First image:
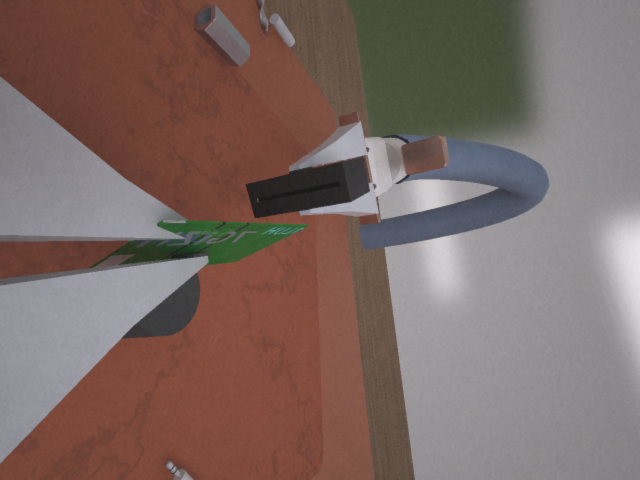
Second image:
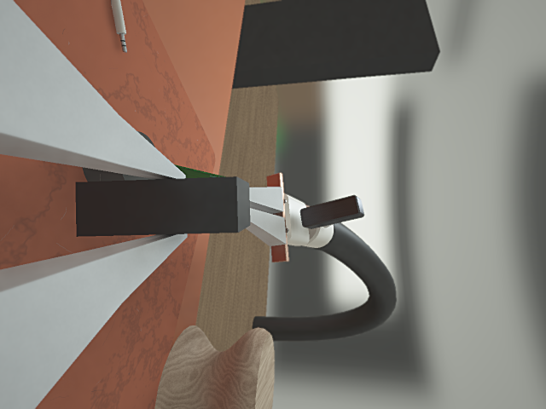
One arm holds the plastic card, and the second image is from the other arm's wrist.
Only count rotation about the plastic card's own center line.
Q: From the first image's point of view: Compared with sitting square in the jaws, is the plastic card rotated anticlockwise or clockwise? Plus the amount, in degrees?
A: Anticlockwise, 19°
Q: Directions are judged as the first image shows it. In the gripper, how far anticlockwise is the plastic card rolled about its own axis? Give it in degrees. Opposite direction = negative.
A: 19
